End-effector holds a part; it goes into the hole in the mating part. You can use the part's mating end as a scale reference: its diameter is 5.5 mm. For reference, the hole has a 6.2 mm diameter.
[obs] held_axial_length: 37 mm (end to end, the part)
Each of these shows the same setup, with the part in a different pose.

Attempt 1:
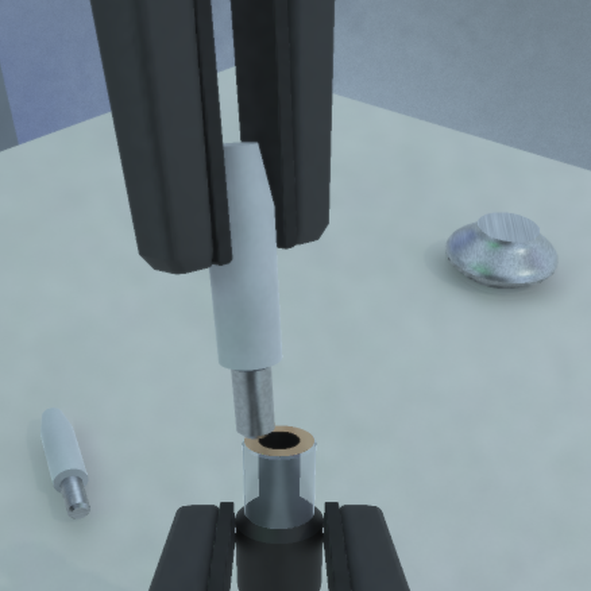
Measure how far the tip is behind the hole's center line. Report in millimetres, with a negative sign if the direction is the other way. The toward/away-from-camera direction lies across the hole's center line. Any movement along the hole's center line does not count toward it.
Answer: -3.3
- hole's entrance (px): (279, 440)
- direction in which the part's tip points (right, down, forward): [0.05, 0.87, 0.49]

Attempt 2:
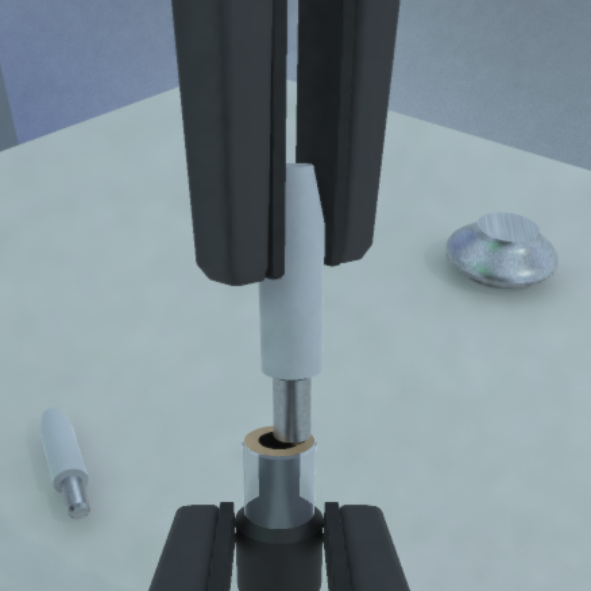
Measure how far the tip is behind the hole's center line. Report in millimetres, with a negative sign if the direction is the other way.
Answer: -0.1
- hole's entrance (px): (279, 440)
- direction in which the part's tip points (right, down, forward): [0.02, 0.88, 0.48]
